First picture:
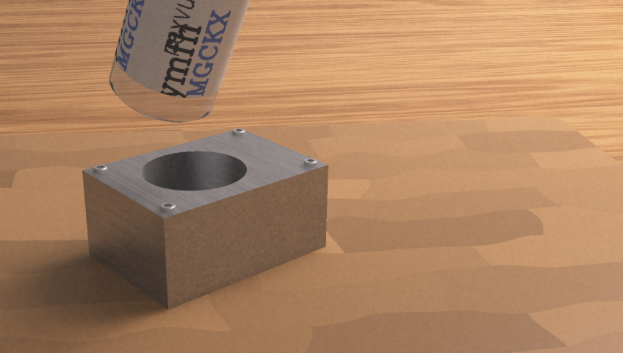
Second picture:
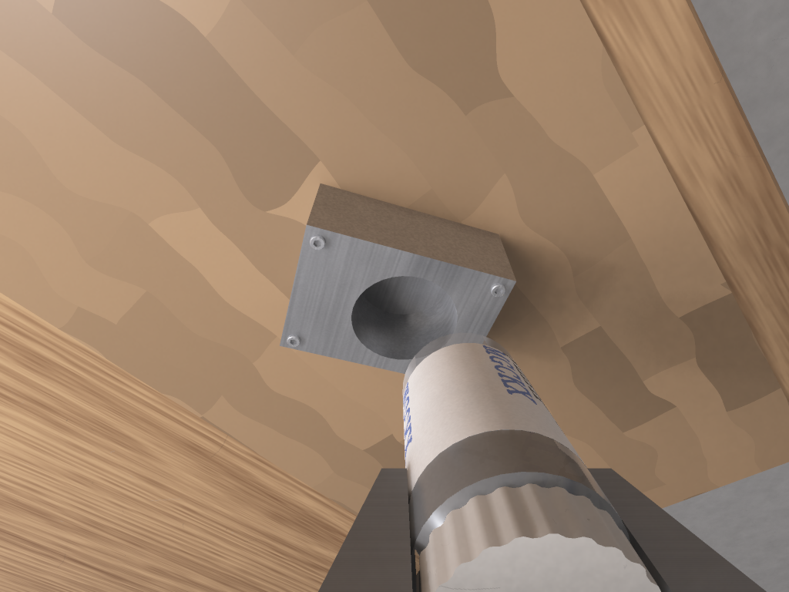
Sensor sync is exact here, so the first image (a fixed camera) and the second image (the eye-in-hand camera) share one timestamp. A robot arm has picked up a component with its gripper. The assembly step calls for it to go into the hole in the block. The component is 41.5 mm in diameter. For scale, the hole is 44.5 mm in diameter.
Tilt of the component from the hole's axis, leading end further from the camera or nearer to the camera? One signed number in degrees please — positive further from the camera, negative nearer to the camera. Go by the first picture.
+14
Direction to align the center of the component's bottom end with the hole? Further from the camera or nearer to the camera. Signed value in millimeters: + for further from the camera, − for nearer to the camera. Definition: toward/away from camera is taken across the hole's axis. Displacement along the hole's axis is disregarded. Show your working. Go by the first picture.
The first picture: leading end at (161, 94), hole at (194, 169)
The second picture: leading end at (461, 386), hole at (404, 320)
Let g be the gap along the axis, d the offset away from the first picture's camera, and s the offset to the right in the first picture
s ≈ -12.1 mm
In the first picture it looks 29.8 mm out along the axis: 0.93 g + 0.37 d + 0.01 s = 29.8
In the second picture it looks 19.5 mm across the axis (right is positive): -0.79 d - 0.61 s = 19.5
Solving: g = 38.3 mm, d = -15.3 mm
Answer: +15.3
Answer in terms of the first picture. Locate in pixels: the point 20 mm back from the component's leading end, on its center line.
(174, 50)
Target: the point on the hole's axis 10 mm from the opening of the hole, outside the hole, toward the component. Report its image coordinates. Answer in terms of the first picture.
(193, 147)
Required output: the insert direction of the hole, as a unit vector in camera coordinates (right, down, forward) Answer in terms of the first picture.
[-0.02, 0.92, 0.38]
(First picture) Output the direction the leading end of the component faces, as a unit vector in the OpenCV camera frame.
[-0.34, 0.78, 0.53]
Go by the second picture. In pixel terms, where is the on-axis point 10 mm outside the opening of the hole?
(404, 335)
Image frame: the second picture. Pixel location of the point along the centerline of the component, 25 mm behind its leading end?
(472, 421)
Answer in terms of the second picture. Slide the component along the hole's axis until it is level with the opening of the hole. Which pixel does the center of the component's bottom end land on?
(450, 319)
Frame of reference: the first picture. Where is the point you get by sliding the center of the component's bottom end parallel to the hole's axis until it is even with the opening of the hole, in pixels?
(165, 185)
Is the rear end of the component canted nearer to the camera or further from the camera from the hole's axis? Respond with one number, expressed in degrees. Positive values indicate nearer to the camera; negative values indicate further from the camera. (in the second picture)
+22
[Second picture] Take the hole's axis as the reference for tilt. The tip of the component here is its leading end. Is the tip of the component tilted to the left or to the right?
The tip is tilted to the left.
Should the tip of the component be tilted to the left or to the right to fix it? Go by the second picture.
The tip should be tilted to the right.
